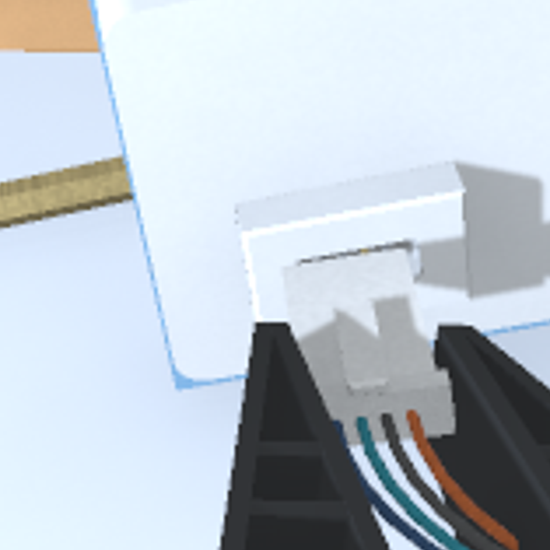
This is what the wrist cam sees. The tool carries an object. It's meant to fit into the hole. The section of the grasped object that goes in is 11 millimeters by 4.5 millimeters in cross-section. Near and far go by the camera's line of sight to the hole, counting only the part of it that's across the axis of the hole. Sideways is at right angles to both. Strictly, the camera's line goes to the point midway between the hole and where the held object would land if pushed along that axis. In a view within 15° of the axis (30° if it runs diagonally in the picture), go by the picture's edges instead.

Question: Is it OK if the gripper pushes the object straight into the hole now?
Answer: No. Swing the object's tail end 3 deg to the right and 10 deg away from the viewer, pivoting on its tip. Shift the object 1.4 mm to the right and 6.1 mm away from the viewer. Then slide it straight in.
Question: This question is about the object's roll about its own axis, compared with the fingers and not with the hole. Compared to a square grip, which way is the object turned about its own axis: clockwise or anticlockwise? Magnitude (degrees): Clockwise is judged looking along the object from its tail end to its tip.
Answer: Anticlockwise, 15 deg
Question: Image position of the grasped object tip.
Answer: [345, 275]
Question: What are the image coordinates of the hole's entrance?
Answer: [359, 269]
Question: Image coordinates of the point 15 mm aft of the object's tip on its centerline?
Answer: [364, 373]
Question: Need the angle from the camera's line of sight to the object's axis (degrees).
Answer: 34 deg
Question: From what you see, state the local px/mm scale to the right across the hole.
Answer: 10.7
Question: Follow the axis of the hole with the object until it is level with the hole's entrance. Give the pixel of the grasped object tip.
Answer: [331, 228]
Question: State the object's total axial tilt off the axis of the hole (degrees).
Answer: 10 deg
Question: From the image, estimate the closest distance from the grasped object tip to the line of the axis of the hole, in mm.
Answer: 6.3 mm
